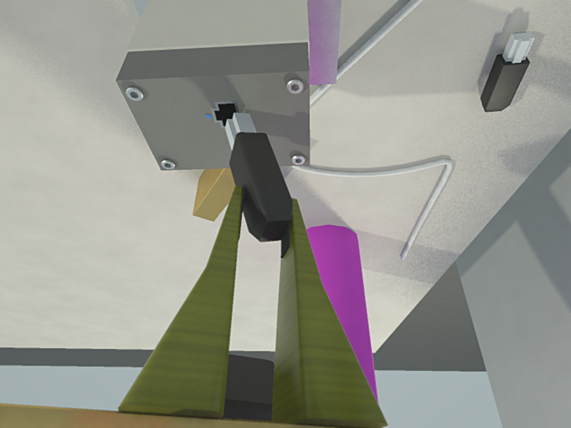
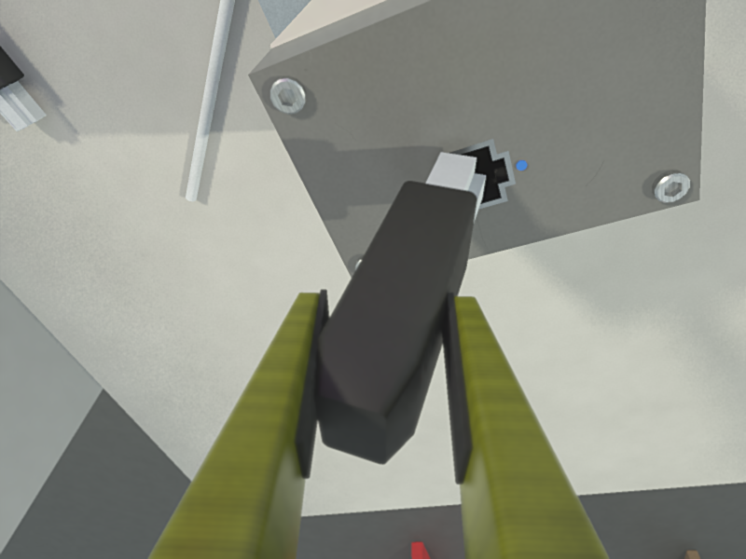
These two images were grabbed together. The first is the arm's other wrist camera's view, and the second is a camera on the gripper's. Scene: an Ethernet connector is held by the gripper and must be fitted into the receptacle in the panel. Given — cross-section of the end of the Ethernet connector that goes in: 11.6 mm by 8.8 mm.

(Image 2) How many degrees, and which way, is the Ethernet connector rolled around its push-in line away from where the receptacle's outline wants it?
20.8° clockwise.

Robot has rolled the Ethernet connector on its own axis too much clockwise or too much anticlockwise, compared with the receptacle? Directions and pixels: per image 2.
clockwise

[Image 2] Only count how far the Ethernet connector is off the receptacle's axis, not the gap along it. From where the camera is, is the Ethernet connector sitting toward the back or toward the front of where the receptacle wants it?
front

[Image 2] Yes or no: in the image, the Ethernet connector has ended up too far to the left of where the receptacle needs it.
Yes

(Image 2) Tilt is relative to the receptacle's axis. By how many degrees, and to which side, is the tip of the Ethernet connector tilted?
17.0° to the right

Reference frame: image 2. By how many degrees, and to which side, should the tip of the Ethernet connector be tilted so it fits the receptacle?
17.0° to the left
